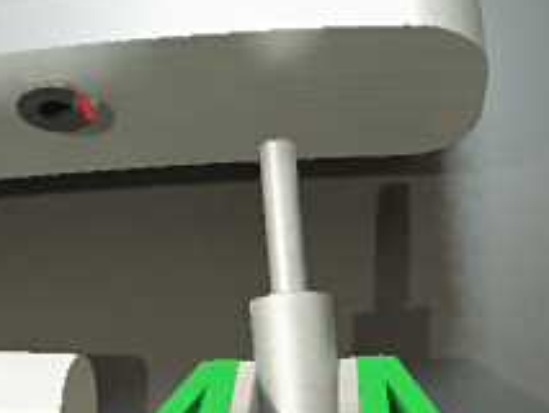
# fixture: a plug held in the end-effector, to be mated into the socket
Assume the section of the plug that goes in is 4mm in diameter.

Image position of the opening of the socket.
(55, 110)
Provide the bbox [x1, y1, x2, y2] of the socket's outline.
[38, 100, 73, 120]
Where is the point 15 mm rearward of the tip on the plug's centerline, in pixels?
(287, 272)
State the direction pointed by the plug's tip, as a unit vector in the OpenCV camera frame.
[-0.10, -0.99, 0.07]
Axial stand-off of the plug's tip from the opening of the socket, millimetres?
4.6 mm
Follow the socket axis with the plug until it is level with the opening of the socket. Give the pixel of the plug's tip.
(277, 108)
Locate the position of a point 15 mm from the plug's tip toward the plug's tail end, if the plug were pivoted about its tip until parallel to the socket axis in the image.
(275, 262)
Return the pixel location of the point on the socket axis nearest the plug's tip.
(50, 143)
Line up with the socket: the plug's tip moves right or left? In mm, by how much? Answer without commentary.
25.7 mm left
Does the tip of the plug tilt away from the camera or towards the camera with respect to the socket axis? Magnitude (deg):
13 deg towards
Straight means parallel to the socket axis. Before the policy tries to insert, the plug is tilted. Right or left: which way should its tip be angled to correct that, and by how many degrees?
Right, 7 degrees
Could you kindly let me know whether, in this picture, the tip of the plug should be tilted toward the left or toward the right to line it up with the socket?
The tip should be tilted toward the right.
